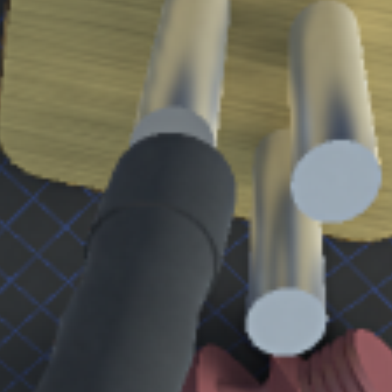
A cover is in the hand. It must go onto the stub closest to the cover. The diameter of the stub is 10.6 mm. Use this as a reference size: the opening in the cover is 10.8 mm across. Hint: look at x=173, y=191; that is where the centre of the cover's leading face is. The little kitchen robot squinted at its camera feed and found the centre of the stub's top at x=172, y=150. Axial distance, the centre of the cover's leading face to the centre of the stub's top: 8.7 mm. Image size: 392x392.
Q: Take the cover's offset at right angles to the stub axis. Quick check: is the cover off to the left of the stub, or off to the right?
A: It's off to the right.
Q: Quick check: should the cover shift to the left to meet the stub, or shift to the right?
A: It should shift to the left.
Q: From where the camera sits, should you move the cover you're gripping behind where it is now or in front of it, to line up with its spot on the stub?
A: In front
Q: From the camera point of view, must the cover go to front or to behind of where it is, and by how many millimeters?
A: To front, 1 mm
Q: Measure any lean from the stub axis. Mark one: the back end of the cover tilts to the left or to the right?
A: left
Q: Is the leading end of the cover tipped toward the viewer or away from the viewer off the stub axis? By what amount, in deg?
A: Toward, 5°
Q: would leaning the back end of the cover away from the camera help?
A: no
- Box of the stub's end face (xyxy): [129, 107, 215, 191]
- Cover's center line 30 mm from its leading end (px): x=123, y=348
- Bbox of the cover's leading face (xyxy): [111, 131, 236, 246]
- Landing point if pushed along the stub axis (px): x=178, y=160
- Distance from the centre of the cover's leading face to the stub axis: 1 mm
